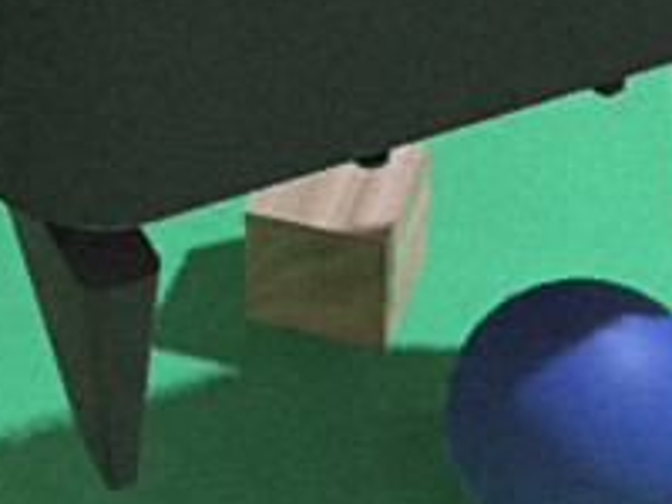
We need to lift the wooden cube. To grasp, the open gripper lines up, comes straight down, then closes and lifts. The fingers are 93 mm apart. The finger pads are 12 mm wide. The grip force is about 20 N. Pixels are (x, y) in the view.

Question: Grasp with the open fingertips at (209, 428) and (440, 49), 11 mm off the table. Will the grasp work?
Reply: Yes.
